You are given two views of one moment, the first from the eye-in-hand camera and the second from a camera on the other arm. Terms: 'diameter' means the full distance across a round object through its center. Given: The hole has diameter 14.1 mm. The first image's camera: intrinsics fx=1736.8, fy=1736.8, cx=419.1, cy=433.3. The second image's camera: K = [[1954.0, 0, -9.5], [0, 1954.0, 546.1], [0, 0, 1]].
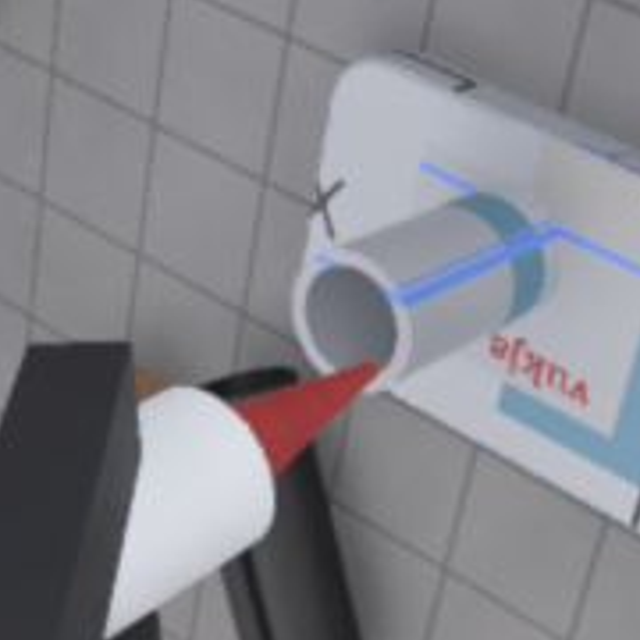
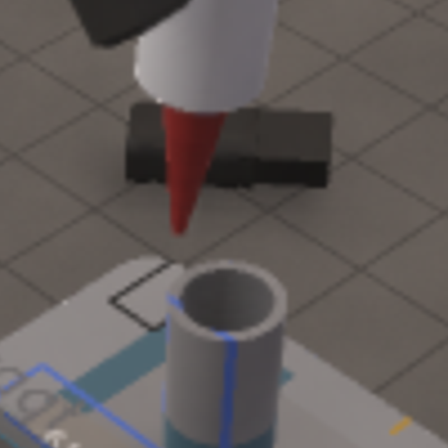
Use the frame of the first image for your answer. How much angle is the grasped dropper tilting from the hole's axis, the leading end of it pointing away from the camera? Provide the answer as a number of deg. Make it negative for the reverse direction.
-5
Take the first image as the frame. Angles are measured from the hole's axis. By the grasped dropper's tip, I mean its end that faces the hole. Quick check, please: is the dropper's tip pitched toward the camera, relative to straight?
Yes
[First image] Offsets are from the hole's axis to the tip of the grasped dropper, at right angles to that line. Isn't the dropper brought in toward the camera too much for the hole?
Yes
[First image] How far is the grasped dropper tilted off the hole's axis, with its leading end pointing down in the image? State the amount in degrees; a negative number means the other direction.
-3
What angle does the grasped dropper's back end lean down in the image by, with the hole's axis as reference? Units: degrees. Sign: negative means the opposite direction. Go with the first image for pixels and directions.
+3
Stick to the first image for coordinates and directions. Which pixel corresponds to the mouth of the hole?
(350, 322)
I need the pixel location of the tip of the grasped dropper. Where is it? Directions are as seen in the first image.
(372, 368)
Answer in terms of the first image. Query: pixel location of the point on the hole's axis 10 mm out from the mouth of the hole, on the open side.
(296, 346)
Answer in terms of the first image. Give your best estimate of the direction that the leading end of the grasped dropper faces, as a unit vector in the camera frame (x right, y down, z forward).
[0.61, -0.41, 0.68]
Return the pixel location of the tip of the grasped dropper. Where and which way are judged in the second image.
(178, 231)
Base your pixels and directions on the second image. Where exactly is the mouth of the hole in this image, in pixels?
(227, 300)
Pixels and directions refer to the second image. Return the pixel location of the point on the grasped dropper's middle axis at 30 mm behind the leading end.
(202, 53)
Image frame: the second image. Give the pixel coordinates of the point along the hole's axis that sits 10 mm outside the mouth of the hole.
(230, 248)
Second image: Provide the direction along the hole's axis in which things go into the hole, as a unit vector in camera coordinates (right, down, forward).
[0.04, 0.66, 0.75]
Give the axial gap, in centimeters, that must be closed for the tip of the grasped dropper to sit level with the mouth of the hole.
0.81 cm
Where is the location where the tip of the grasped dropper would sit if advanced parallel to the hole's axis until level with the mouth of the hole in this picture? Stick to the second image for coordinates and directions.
(177, 273)
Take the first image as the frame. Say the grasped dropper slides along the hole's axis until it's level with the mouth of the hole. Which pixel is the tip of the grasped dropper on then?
(414, 347)
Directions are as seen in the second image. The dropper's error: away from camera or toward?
Away from the camera.
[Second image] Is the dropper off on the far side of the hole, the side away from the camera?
Yes
